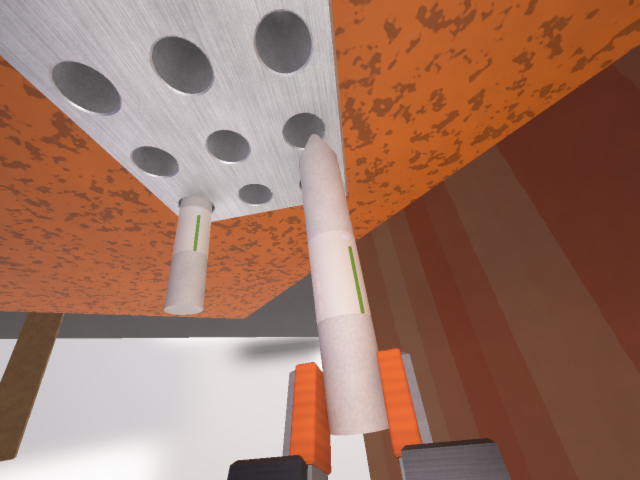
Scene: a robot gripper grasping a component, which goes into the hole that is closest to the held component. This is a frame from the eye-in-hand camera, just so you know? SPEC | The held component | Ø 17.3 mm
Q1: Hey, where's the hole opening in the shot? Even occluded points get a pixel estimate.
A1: (304, 132)
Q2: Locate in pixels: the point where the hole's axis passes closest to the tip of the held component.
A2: (304, 134)
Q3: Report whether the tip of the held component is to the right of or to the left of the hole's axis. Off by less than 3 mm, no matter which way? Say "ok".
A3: right
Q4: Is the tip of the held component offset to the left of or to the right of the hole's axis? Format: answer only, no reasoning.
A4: right
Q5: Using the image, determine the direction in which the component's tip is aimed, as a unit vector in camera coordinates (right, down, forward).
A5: [-0.12, -0.87, 0.48]
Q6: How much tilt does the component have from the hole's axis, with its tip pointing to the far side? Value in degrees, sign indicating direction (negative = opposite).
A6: 0
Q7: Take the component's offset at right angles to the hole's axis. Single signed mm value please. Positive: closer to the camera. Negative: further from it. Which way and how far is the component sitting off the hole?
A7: -2.7
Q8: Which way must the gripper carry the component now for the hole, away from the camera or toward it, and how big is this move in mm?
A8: Toward the camera, 2.7 mm.
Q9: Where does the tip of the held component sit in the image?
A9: (314, 137)
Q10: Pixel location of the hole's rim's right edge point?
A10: (324, 129)
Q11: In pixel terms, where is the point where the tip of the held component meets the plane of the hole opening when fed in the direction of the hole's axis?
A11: (313, 135)
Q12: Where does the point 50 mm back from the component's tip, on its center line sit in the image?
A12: (328, 227)
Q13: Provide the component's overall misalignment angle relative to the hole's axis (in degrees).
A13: 0°
